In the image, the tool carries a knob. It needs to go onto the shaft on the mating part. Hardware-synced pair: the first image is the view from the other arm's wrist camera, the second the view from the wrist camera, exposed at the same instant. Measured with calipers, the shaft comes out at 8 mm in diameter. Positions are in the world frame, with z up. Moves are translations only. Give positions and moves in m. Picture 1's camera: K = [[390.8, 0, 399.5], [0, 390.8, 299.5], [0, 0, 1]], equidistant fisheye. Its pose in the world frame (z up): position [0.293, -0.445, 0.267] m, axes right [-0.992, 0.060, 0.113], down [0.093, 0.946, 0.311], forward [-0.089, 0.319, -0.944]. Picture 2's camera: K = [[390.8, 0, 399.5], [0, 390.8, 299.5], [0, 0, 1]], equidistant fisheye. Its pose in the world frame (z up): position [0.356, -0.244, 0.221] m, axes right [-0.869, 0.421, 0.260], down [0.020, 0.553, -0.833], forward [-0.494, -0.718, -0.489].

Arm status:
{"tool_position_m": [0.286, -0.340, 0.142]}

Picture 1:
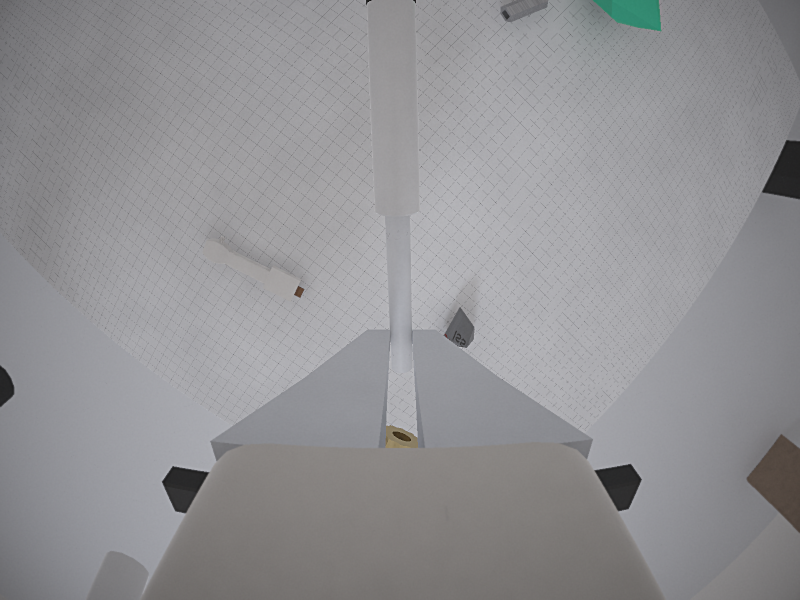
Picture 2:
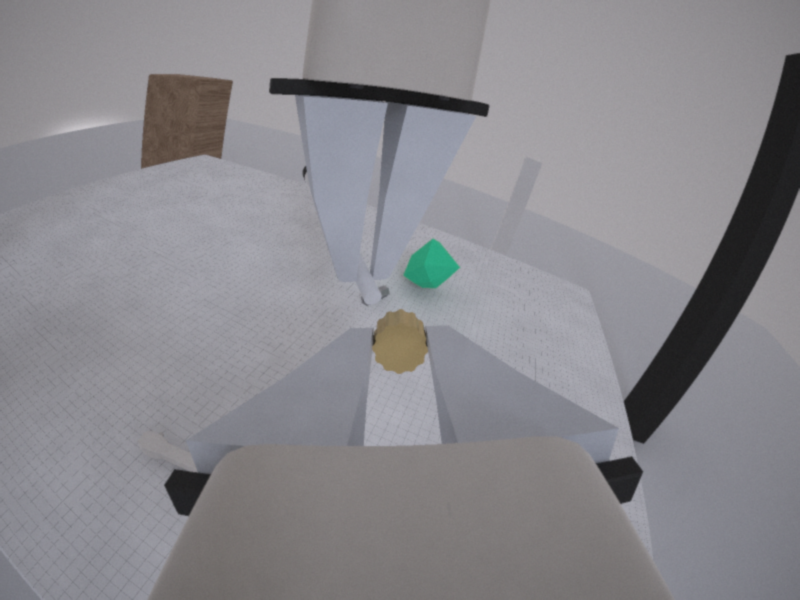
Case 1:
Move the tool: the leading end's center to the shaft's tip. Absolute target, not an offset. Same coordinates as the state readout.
[0.284, -0.370, 0.138]
